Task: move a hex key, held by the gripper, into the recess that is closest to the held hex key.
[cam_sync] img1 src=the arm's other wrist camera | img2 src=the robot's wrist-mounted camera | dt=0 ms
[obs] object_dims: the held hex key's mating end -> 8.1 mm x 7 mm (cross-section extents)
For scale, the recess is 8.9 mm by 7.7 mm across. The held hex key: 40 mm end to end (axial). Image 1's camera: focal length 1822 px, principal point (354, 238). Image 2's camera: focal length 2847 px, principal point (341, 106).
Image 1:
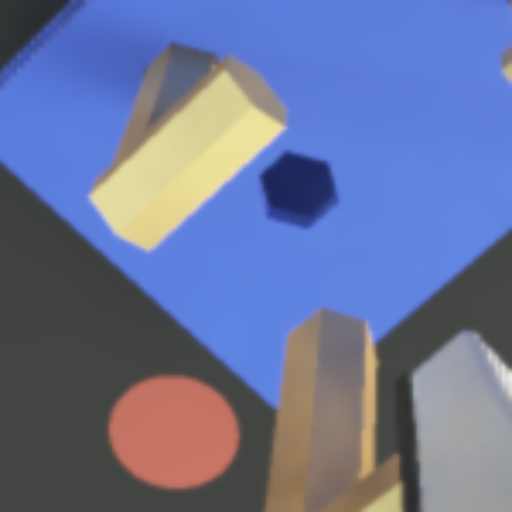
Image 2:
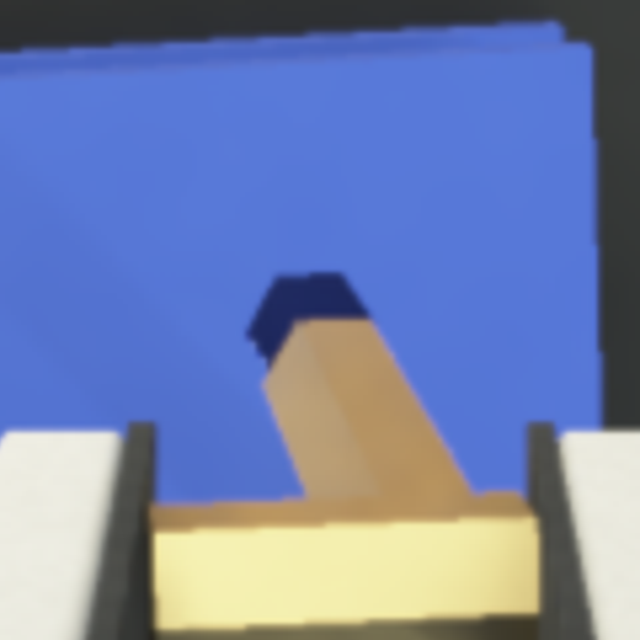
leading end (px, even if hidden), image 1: (332, 345)
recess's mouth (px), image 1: (297, 190)
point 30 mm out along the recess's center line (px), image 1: (281, 325)
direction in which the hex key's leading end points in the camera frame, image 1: [0.03, -0.42, 0.91]
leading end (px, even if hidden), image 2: (333, 379)
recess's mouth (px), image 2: (310, 329)
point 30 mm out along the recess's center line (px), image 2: (368, 456)
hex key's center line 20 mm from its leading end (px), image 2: (384, 482)
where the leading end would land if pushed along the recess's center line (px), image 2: (281, 265)
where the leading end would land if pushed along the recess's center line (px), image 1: (340, 209)

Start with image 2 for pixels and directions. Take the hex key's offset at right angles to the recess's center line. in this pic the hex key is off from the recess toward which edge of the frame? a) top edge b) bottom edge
a

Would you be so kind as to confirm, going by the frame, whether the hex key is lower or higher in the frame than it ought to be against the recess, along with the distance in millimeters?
Higher, 4.4 mm

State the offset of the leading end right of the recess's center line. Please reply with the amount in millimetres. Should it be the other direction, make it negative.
-1.9
